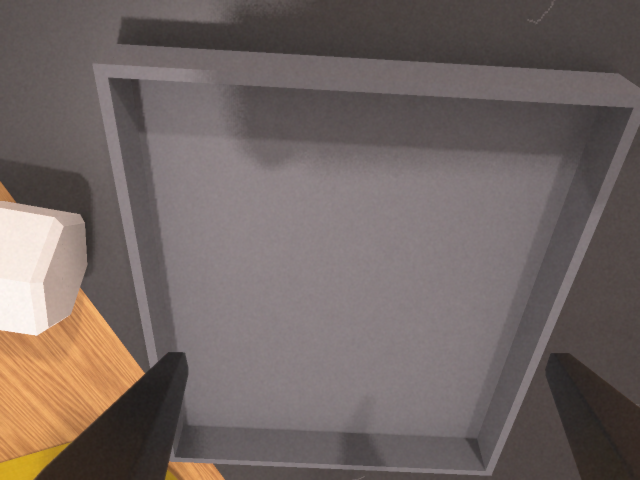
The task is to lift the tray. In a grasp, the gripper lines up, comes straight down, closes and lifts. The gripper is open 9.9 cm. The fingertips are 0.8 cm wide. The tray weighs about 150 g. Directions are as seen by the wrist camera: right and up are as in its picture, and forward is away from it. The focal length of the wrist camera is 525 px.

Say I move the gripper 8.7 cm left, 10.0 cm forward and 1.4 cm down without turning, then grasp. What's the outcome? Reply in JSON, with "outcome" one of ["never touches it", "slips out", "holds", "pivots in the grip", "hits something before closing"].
{"outcome": "holds"}
